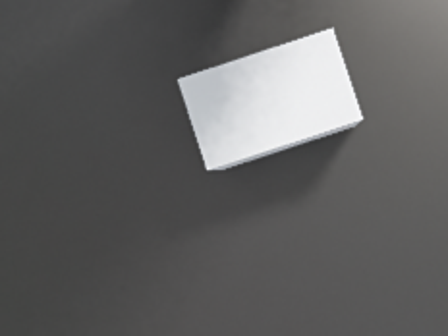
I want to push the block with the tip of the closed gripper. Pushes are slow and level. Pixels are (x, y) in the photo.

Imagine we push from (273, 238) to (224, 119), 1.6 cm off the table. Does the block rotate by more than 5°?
Yes

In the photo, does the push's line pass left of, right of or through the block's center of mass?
Left of it

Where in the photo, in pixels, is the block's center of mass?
(272, 104)

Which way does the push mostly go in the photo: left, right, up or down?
up
